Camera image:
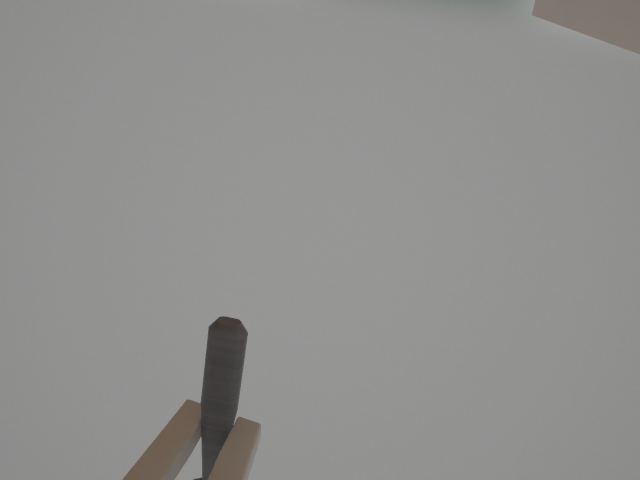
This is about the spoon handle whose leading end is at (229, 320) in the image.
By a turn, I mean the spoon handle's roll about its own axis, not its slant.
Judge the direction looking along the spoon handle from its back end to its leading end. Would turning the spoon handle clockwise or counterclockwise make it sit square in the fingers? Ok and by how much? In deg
10° counterclockwise
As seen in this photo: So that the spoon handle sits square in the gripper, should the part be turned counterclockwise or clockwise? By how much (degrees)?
10° clockwise
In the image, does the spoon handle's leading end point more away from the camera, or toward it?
Toward
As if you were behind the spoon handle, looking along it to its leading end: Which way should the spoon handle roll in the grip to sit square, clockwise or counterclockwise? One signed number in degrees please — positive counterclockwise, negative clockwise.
10
